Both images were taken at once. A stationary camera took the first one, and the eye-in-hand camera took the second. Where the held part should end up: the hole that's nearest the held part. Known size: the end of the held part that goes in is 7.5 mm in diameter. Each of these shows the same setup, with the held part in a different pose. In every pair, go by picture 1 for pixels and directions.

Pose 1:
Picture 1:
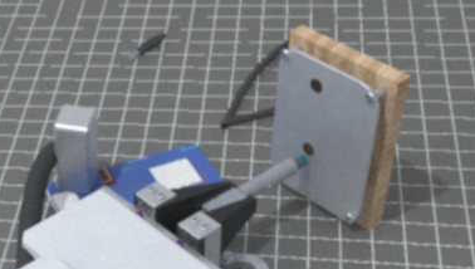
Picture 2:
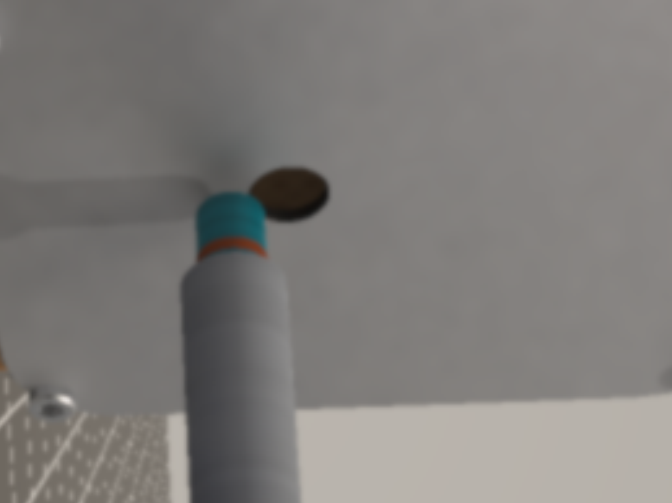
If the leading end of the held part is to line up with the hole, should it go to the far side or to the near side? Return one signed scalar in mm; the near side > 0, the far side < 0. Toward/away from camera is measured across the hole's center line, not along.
5.3

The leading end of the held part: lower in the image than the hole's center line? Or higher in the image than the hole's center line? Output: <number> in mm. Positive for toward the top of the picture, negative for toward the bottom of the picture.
-3.9

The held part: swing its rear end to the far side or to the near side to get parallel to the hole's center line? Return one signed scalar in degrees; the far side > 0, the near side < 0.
-1

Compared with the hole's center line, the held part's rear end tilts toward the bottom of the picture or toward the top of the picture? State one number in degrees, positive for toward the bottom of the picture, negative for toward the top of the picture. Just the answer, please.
-1
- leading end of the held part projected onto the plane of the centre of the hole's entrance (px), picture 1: (306, 157)

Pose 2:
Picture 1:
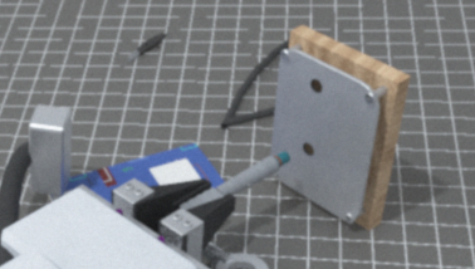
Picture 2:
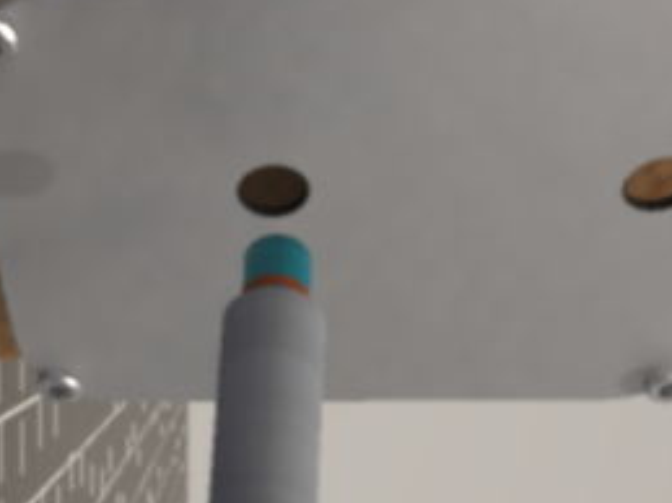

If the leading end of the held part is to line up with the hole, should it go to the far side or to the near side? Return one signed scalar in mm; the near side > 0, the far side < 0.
2.4

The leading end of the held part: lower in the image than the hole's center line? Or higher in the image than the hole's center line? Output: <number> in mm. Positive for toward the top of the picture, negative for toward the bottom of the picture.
3.2

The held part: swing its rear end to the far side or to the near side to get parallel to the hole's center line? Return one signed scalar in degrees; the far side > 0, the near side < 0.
-6
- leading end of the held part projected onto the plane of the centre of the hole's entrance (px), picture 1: (303, 146)

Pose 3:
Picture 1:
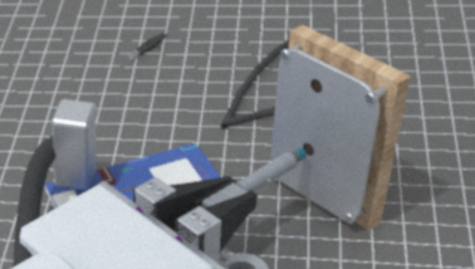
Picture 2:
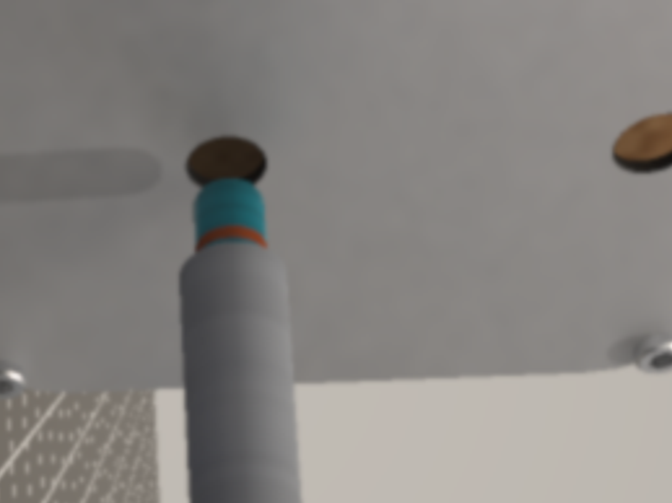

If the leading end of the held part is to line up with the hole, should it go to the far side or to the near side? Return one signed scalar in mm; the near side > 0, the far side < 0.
0.0

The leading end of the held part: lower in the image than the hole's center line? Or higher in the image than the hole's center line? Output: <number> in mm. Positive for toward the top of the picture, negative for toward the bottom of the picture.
0.0

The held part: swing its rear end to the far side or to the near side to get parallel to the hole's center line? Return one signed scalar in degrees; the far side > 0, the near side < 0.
0

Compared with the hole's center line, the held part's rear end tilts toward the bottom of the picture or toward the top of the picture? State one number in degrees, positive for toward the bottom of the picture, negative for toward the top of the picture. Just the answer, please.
0
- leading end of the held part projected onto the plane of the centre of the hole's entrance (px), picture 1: (308, 149)

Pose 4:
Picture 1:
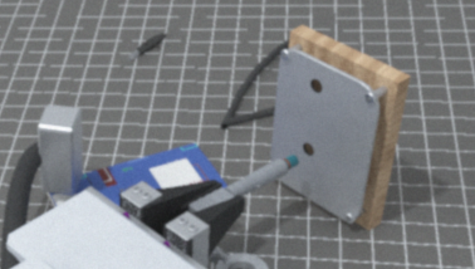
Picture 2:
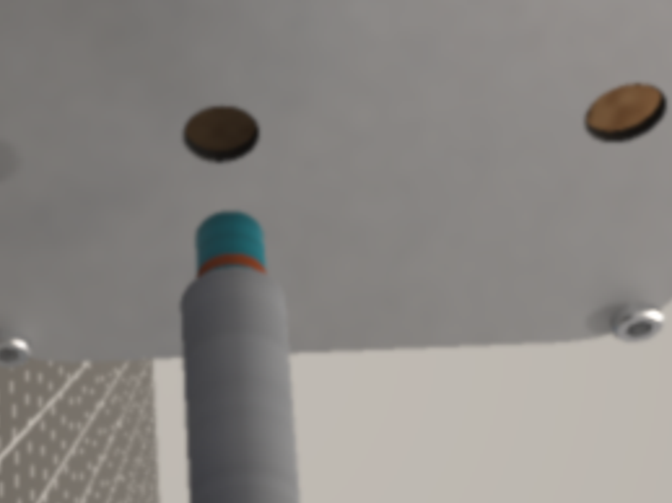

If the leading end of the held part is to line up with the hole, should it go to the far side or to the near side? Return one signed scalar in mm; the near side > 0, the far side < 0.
-1.4

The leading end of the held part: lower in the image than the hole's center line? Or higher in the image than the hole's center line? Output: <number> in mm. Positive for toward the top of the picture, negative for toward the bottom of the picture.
-1.3

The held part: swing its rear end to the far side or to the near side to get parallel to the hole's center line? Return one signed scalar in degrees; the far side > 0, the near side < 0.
-2

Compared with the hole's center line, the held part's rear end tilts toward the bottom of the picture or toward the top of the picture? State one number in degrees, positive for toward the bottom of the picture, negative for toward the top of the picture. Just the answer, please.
-3
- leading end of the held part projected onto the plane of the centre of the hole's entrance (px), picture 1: (310, 150)

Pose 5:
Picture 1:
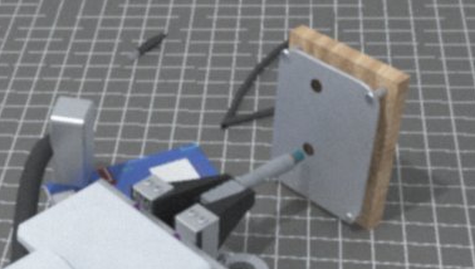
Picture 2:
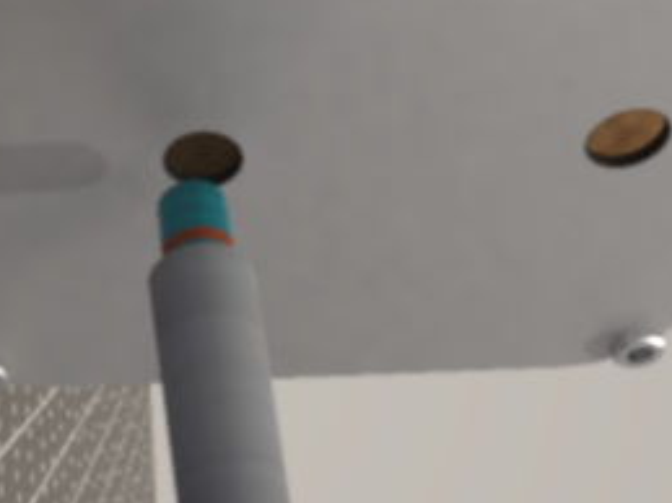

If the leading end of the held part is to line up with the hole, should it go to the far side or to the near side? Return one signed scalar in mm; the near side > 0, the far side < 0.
1.3

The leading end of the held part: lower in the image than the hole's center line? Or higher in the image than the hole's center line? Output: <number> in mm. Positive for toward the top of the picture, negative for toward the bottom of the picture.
-0.6

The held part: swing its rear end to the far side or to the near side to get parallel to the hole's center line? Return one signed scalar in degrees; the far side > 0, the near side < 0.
4

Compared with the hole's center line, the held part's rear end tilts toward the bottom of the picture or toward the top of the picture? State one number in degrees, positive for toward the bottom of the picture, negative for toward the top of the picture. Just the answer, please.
-3
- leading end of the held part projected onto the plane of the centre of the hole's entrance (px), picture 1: (307, 150)

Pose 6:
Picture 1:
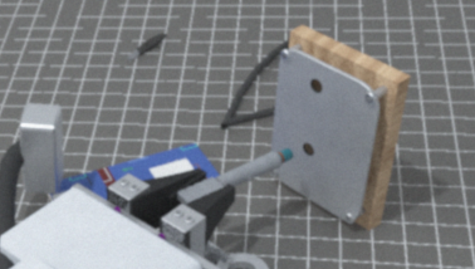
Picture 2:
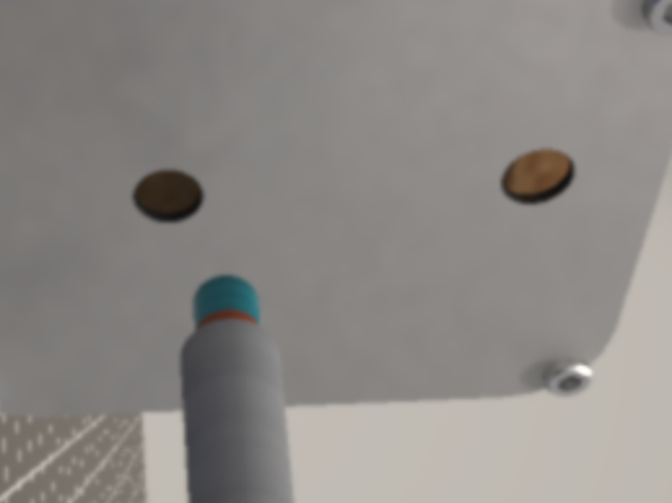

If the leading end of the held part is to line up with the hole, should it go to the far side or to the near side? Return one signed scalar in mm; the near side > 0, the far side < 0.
-5.3

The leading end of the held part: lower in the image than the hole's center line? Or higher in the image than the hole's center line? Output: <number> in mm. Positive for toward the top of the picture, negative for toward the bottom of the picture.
3.6

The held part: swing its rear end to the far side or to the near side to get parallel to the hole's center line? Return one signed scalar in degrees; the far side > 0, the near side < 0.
-5

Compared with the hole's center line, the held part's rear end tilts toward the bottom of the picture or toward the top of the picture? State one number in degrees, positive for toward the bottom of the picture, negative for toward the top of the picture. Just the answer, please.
-6
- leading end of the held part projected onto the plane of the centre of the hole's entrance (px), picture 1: (310, 141)
